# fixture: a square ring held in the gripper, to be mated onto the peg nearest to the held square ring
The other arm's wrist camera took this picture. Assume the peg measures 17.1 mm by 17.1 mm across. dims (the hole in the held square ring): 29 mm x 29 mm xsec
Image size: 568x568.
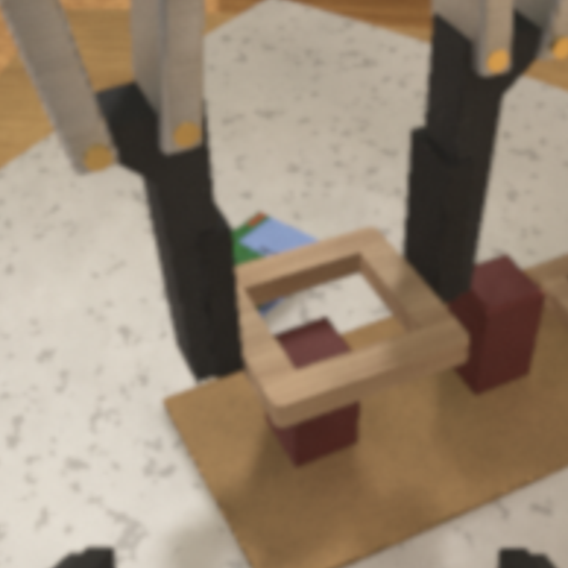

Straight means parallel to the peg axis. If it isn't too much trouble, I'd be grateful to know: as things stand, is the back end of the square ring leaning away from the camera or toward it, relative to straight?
Away
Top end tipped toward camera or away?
away
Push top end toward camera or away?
toward
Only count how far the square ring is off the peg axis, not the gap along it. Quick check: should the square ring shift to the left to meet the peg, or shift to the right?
It should shift to the left.
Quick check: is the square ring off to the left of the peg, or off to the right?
It's off to the right.
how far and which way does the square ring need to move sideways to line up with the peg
4.6 mm left
